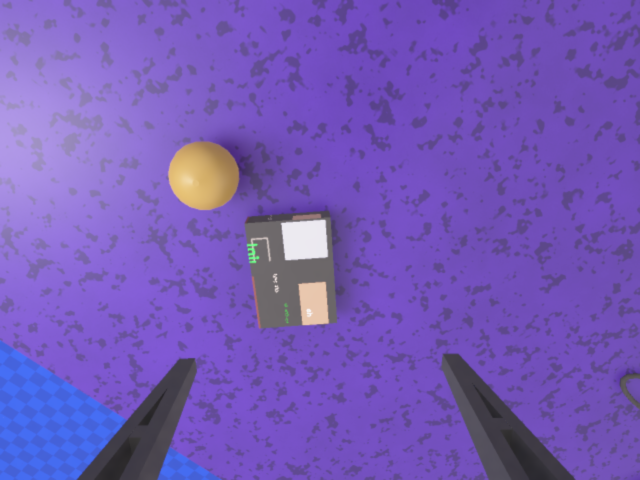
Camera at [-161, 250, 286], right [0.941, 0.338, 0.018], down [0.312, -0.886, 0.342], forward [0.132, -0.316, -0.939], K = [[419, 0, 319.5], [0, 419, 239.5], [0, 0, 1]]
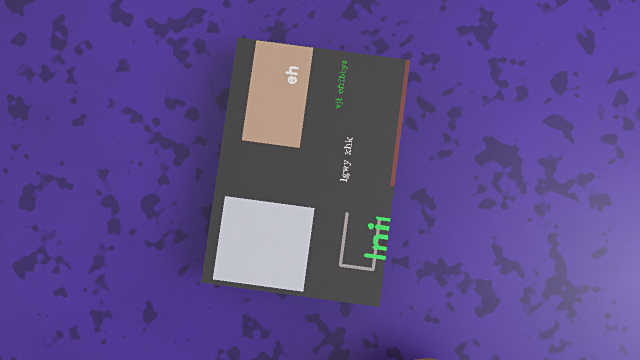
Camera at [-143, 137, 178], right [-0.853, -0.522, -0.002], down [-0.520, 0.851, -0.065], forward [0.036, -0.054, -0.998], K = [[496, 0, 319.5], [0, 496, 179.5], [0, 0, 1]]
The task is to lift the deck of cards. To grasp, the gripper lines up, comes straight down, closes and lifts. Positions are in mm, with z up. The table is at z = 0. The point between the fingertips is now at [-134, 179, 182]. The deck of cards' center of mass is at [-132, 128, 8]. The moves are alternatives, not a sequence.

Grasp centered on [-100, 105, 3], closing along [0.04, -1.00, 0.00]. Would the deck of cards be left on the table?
Yes.

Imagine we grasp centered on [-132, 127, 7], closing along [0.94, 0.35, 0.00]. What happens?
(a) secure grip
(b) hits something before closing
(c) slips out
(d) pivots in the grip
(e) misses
a

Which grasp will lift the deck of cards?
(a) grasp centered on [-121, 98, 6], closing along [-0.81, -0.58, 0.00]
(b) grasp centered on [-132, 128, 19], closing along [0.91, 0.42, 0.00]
(a)
